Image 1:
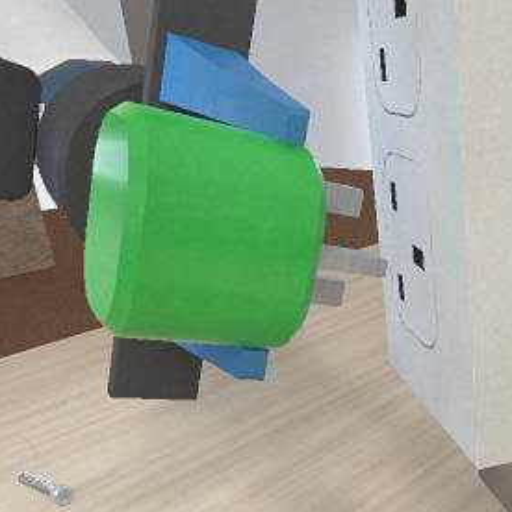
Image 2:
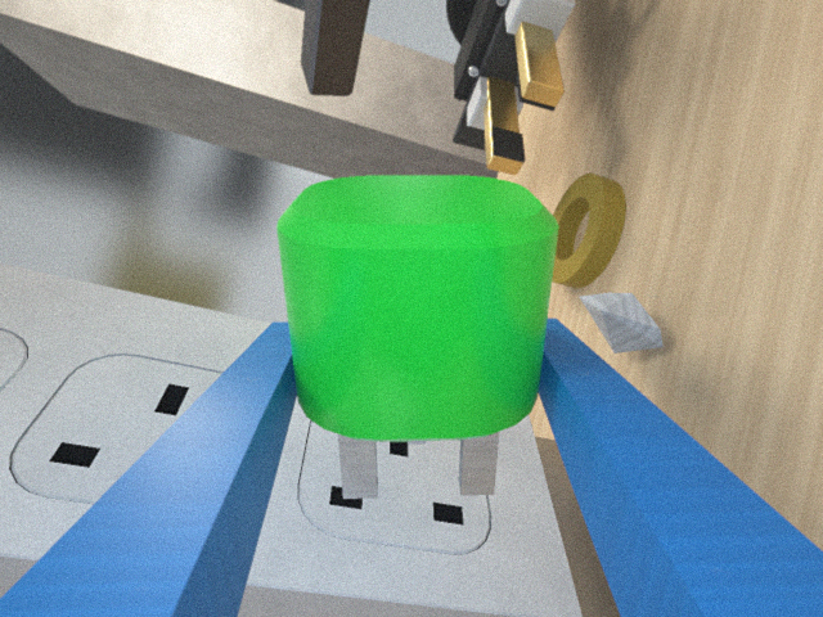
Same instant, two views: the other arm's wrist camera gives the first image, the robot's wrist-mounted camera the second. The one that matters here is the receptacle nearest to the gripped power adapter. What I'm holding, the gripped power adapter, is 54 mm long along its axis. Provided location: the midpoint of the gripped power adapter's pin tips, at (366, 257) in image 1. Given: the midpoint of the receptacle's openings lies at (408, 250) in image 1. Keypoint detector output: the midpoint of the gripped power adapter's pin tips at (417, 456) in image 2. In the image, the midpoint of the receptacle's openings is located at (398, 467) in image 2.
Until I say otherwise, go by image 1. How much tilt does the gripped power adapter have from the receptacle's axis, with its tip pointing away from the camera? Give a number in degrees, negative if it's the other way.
15
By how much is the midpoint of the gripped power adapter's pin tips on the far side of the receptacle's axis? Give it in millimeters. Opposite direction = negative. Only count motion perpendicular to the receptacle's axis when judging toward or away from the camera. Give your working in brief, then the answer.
Image 1: tip at (366, 257), receptacle at (408, 250)
Image 2: tip at (417, 456), receptacle at (398, 467)
Let g be the gap along the axis, d the offset away from image 1's camera, and s the offset downward in image 1
s ≈ 0.5 mm
In image 1 it looks 9.8 mm out along the axis: 0.97 g + 0.26 d = 9.8
In image 2 it looks 3.6 mm out along the axis: 0.64 g - 0.64 d + 0.42 s = 3.6
Solving: g = 9.1 mm, d = 3.8 mm
So: 3.8
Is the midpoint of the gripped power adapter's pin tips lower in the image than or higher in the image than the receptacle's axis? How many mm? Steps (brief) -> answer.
Tip at (366, 257), receptacle at (408, 250)
Gap along the axis ≈ 9.1 mm
Pushed straight in, it lands at (404, 253)
Its miss has a component of 2.2 px down in the image
Scale that way ≈ 4.37 px/mm
Offset = 2.2 / 4.37 = 0.5 mm
So: lower, 0.5 mm
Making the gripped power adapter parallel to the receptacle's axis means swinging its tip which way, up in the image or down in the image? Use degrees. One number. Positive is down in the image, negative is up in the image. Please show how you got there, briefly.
Tip at (366, 257)
50 mm back along its center line: (129, 220)
If it were straight, that would be at (128, 284)
The difference has a component of 61.7 px up in the image
At about 5.13 px/mm, that's 61.7 / 5.13 = 12.0 mm
Its rear end leans asin(12.0 / 50) = 14° that way, so its tip points down in the image
So: -14
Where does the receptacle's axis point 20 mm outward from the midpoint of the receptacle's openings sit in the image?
(321, 260)
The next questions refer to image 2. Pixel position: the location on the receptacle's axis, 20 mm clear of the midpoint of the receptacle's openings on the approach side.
(426, 407)
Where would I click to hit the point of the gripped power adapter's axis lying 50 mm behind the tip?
(417, 221)
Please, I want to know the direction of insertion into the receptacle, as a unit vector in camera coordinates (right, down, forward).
[-0.30, 0.77, 0.56]
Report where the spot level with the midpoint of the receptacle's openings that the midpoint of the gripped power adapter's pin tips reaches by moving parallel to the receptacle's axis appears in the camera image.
(404, 482)
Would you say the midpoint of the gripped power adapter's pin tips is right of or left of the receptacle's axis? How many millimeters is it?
right, 2.6 mm
